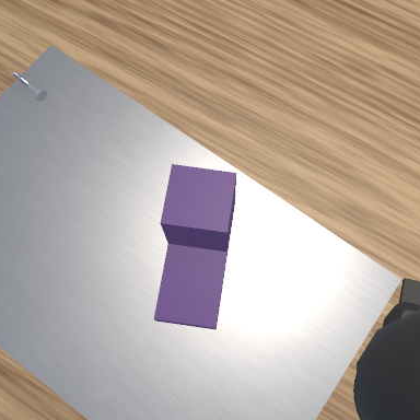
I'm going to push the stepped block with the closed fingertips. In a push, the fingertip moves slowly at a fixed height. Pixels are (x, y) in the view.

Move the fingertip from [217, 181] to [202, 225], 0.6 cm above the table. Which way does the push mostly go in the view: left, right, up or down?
down

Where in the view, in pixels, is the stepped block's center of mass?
[199, 226]

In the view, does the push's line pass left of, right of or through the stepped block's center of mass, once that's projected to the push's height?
Through it

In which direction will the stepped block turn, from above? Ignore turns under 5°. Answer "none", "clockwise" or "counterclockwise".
none
